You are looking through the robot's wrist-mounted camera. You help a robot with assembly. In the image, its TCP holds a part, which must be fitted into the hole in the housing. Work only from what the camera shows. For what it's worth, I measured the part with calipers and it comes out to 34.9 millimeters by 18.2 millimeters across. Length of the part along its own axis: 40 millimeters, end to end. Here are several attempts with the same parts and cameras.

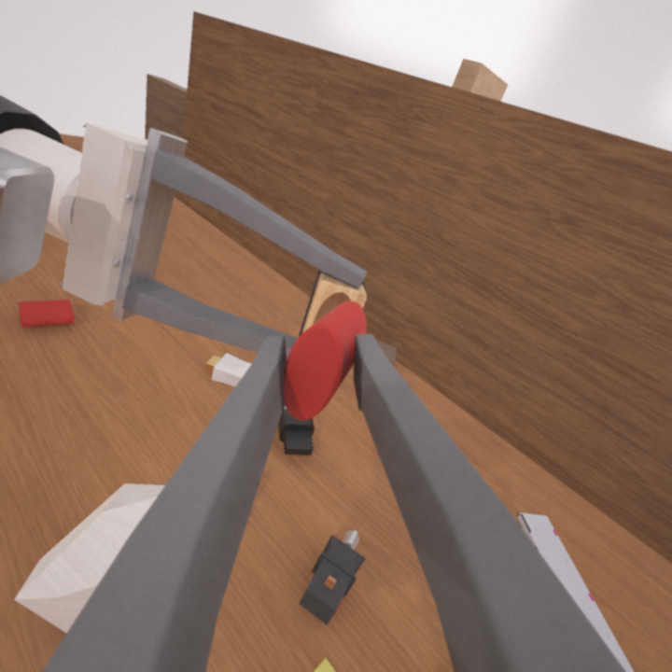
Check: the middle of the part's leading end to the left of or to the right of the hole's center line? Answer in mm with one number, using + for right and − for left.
+3.9
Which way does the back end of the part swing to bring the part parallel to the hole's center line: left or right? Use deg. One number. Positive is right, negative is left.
+16
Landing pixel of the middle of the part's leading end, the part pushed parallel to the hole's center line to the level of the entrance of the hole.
[339, 315]
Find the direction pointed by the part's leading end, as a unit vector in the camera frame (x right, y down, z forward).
[0.26, -0.26, 0.93]

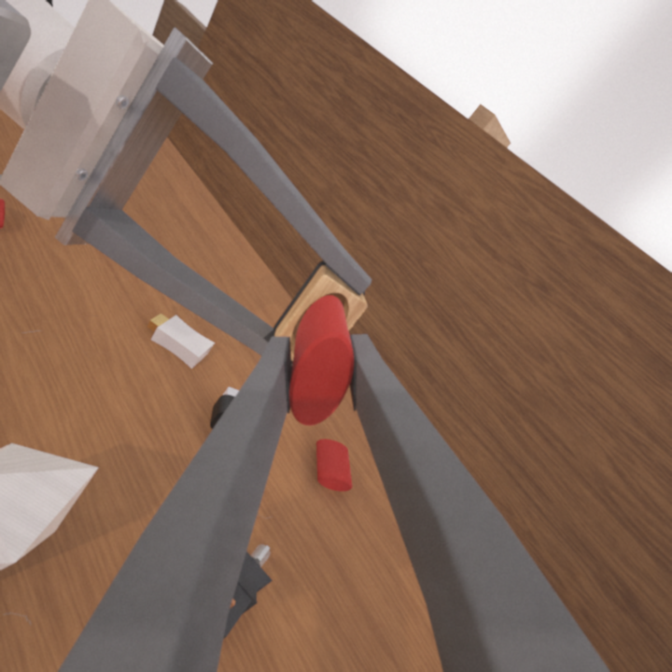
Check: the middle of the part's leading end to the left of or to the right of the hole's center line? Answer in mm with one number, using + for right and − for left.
0.0
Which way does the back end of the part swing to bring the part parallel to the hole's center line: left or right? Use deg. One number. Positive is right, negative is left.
0
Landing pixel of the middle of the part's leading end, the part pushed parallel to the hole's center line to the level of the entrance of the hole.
[319, 326]
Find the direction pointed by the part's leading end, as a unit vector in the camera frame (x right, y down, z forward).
[-0.05, -0.39, 0.92]

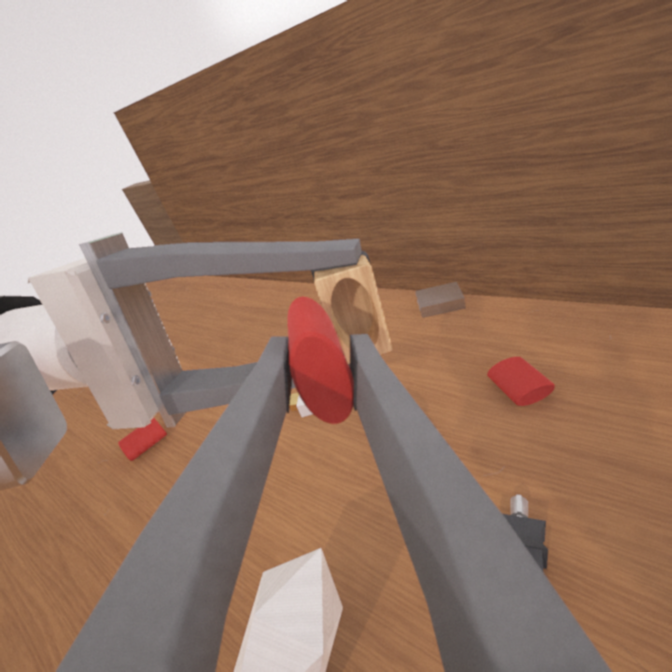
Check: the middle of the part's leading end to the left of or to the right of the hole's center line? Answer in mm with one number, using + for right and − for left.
-18.2
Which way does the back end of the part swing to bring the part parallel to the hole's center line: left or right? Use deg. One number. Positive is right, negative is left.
-5
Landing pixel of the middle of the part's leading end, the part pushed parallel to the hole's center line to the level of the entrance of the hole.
[313, 331]
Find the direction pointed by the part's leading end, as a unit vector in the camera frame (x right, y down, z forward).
[-0.14, -0.37, 0.92]

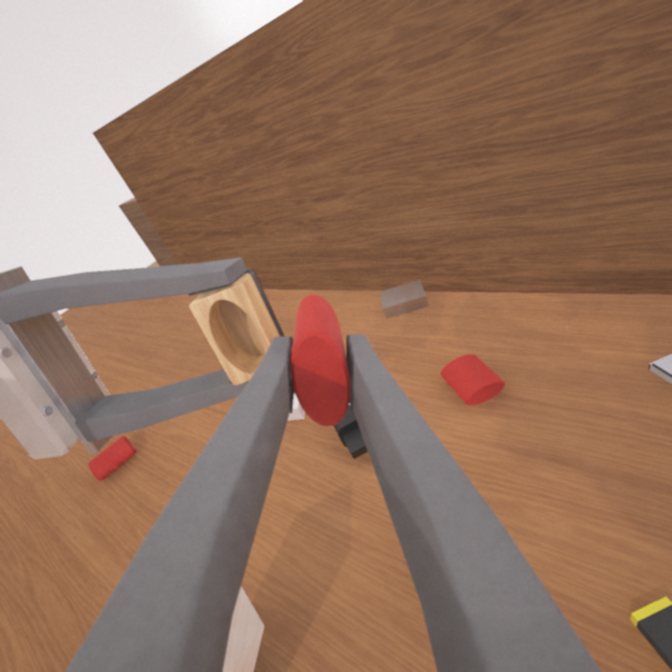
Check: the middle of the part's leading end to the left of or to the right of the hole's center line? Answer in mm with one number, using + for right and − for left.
+32.1
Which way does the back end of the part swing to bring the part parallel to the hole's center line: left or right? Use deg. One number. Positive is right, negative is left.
0
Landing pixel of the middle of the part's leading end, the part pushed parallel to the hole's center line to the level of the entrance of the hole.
[319, 332]
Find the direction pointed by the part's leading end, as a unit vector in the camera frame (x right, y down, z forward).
[-0.06, -0.39, 0.92]

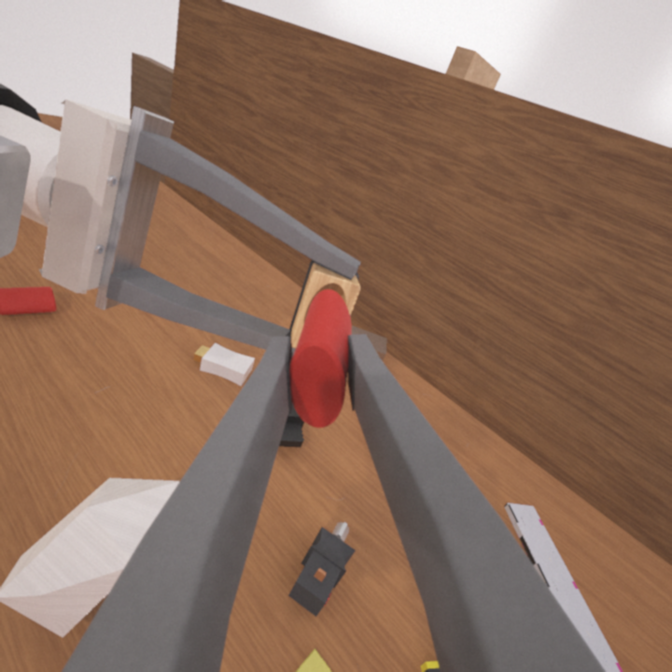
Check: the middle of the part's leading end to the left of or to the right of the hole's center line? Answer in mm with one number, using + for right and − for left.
+1.8
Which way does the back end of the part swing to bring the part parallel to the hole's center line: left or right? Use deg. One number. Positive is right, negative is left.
+8
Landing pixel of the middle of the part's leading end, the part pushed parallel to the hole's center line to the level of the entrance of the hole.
[327, 305]
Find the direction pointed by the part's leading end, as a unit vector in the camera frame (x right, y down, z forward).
[0.09, -0.50, 0.86]
